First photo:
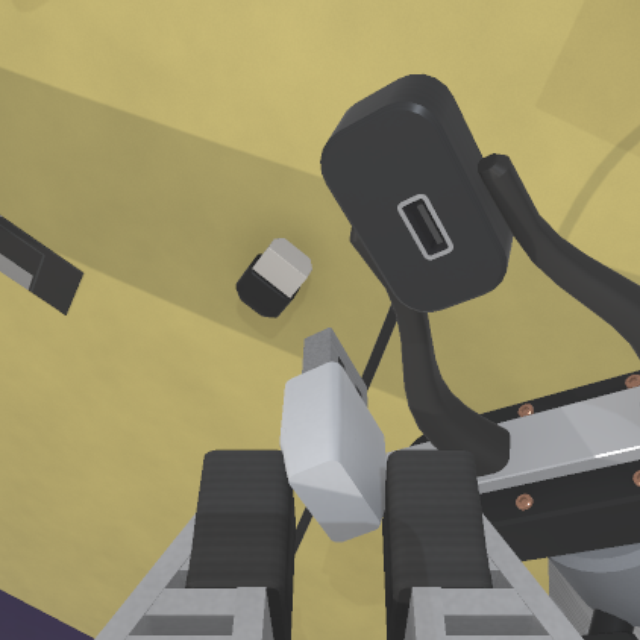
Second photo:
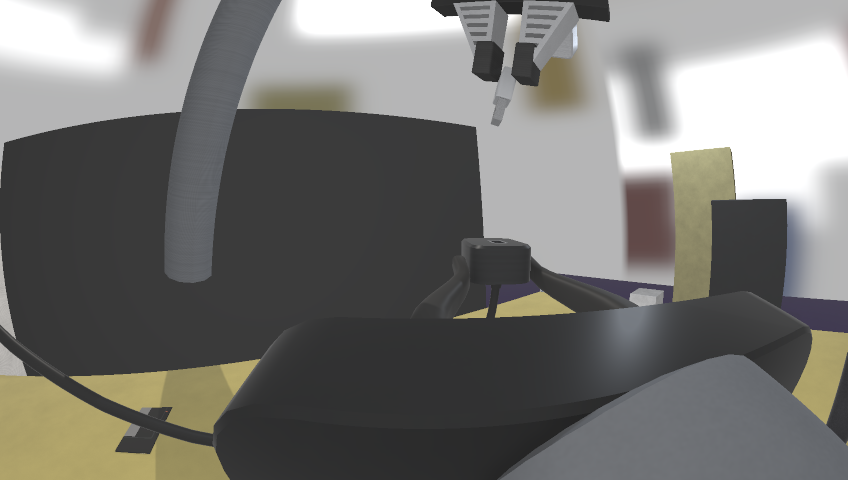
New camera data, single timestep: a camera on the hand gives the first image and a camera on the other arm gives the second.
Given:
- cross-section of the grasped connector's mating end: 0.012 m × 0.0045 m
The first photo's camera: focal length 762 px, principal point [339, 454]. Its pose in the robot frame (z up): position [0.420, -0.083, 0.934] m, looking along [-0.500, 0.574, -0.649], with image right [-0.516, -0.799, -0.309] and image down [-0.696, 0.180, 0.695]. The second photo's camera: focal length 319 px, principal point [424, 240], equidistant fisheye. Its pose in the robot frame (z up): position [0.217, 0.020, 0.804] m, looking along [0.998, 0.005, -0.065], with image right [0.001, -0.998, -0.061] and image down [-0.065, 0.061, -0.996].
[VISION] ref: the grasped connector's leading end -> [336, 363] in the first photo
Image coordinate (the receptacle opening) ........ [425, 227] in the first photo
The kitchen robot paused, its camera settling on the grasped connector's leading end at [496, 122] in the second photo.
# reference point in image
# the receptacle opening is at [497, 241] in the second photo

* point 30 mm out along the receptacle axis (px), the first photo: [397, 308]

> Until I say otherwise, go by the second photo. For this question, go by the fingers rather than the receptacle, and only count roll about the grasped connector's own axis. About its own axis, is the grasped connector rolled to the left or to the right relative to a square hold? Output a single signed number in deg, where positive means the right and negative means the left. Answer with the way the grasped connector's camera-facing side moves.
27
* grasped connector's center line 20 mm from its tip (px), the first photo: [335, 447]
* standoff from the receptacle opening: 60.4 mm
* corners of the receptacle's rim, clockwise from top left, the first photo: [401, 207], [422, 197], [449, 247], [428, 256]
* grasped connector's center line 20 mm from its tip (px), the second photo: [504, 88]
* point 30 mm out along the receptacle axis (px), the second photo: [497, 178]
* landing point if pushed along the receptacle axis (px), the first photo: [412, 180]

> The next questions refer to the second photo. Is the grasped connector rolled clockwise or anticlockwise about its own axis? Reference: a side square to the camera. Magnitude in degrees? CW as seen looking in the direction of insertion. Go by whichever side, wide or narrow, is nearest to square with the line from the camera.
4 degrees anticlockwise

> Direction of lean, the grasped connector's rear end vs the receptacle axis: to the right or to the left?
right

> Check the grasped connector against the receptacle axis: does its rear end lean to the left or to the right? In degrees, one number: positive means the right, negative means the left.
16
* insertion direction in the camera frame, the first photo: [0.25, -0.69, 0.67]

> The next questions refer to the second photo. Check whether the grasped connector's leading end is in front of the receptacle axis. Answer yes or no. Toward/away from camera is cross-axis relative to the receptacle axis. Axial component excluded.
no

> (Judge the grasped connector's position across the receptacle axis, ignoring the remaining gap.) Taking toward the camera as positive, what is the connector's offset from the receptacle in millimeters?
-10.7 mm

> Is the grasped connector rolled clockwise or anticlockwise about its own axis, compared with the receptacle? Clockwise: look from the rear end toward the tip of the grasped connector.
clockwise
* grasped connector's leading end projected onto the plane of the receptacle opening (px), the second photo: [497, 240]
